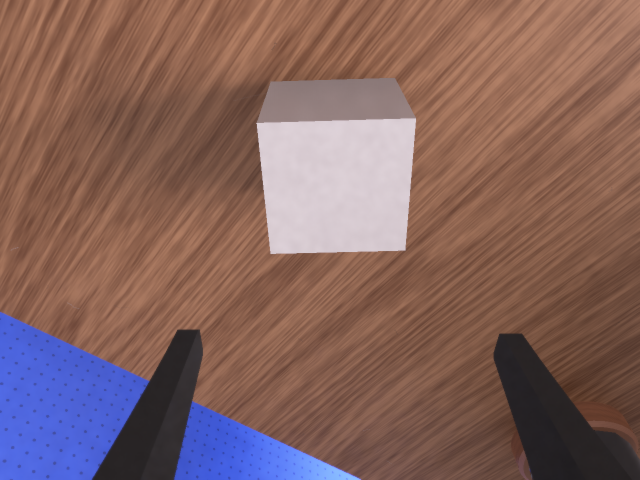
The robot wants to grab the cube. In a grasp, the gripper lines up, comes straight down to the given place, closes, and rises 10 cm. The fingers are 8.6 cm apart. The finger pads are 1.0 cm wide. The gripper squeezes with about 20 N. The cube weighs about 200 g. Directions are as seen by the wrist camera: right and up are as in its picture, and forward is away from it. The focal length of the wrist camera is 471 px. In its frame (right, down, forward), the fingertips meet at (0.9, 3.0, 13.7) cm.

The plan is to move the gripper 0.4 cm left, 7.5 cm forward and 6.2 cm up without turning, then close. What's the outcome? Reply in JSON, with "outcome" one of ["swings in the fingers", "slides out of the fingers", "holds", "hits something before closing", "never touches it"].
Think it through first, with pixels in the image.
Open fingertips: (235, 166) and (426, 169)
Their height above the table: 3.8 cm
Way in: clear.
The fingers overlap it by 2.2 cm from their tips.
Width at the pads: 6.0 cm
Once gripped, the pads press on it head-on.
Weight: about 200 g
Center of mass: (335, 162), 0.1 cm horizontally from the middle of where it's gripped
The pads can hold that.
Answer: {"outcome": "holds"}

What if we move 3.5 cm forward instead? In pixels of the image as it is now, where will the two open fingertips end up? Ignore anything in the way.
(225, 319) and (460, 322)

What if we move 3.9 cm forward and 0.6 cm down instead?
(227, 333) and (457, 336)

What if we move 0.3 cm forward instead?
(203, 338) and (492, 341)

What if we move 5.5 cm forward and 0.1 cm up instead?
(235, 308) and (446, 311)

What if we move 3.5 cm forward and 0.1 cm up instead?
(225, 316) and (460, 319)

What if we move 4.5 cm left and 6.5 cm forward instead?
(134, 307) and (334, 310)

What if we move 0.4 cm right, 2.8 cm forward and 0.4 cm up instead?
(231, 312) and (476, 315)
